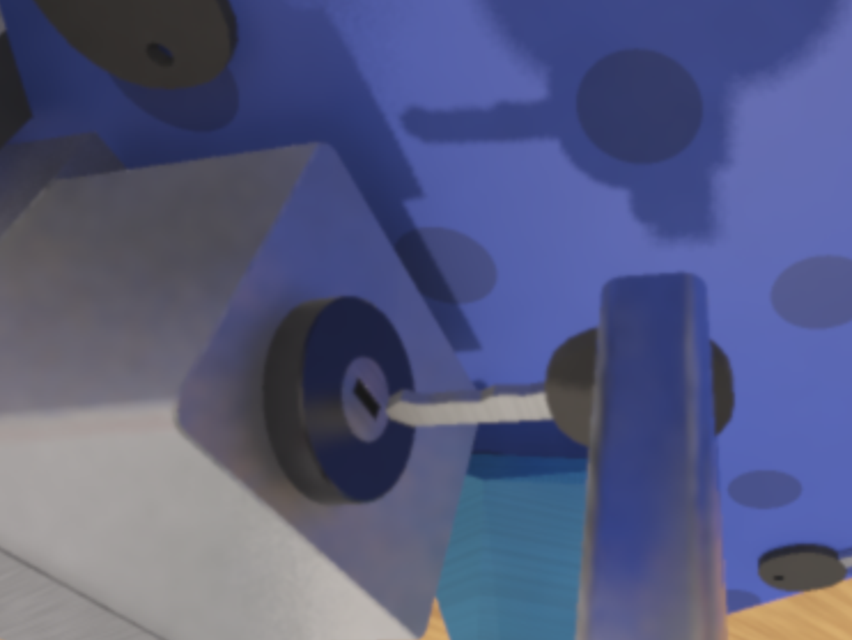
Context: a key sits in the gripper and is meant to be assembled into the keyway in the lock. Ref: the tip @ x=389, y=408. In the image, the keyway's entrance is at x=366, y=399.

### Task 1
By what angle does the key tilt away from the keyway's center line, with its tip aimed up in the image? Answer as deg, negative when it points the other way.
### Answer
1
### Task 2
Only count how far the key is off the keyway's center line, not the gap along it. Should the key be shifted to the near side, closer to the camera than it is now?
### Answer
Yes
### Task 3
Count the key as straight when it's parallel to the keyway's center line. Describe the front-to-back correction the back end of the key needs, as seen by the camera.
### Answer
Leaning toward the camera
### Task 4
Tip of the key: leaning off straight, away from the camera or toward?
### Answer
Toward
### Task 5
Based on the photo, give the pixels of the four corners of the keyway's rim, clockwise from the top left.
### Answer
x=357, y=375, x=380, y=406, x=375, y=421, x=351, y=391
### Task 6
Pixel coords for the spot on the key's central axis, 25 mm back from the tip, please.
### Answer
x=552, y=399
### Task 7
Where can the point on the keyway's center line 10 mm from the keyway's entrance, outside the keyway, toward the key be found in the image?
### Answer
x=428, y=394
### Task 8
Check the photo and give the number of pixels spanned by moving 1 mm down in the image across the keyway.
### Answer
6.7
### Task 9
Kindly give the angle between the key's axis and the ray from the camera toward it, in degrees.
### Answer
66
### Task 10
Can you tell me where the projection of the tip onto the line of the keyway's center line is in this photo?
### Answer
x=382, y=397
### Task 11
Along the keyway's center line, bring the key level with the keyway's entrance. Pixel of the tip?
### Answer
x=374, y=409
